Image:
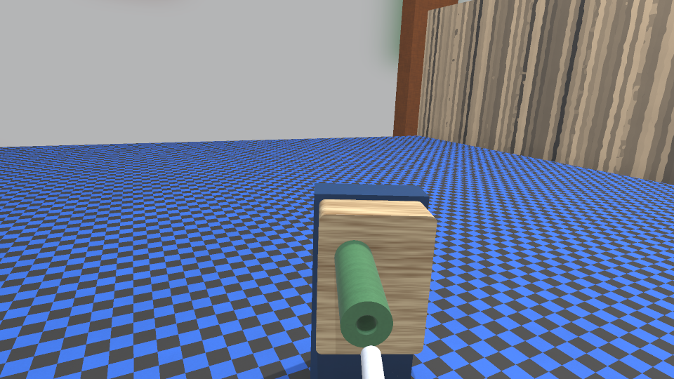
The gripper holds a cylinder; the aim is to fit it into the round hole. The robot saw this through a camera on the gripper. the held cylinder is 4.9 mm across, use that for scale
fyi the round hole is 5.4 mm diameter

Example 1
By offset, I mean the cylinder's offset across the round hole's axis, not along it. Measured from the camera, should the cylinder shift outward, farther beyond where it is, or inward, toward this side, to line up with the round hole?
Outward
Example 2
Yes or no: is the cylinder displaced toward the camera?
Yes
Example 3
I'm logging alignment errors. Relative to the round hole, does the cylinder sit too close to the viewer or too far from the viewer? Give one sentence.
It sits too close to the viewer.
